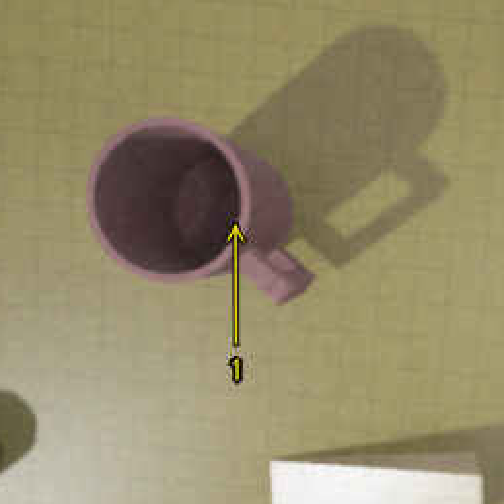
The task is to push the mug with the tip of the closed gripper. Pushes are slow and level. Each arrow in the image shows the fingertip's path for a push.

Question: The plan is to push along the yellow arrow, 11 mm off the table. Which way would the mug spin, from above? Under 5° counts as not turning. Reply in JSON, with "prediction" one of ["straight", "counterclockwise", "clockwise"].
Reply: {"prediction": "straight"}

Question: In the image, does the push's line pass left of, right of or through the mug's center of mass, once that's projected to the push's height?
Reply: Through it

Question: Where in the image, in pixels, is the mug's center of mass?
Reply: (218, 216)

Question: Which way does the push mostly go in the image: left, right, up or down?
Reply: up

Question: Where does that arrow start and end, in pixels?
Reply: From (236, 344) to (235, 225)
